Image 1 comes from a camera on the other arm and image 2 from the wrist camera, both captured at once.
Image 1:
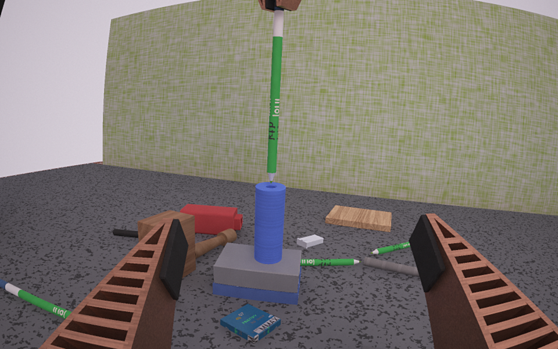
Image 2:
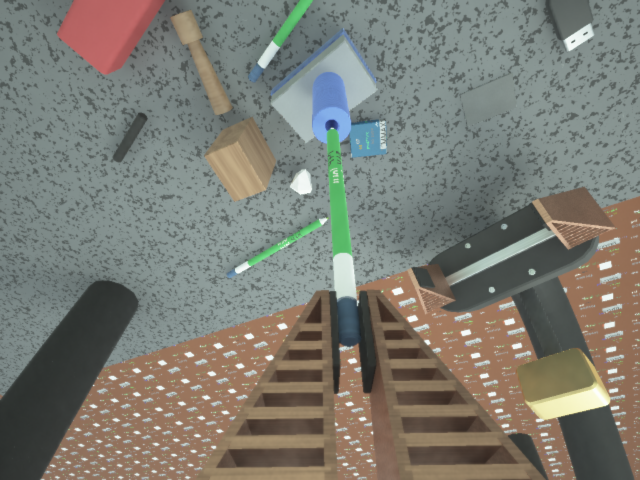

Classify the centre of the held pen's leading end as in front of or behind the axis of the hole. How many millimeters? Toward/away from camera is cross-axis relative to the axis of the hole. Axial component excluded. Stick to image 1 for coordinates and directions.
0.0 mm
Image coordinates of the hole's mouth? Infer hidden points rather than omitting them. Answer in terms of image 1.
(270, 186)
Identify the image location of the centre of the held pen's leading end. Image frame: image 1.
(271, 183)
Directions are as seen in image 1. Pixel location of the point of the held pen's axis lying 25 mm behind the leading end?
(272, 151)
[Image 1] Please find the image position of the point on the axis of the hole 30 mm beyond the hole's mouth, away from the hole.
(272, 148)
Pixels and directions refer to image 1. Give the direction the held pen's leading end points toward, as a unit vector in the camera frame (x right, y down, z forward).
[-0.05, 0.96, 0.26]
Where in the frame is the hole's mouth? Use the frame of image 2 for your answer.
(331, 126)
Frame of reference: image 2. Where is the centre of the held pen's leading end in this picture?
(332, 127)
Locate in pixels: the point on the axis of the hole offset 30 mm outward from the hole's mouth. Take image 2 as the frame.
(333, 150)
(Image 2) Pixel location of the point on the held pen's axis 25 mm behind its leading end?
(333, 147)
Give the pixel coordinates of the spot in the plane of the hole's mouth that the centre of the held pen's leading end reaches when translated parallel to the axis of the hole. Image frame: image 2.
(331, 126)
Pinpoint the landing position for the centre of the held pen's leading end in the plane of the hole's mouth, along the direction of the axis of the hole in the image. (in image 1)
(270, 186)
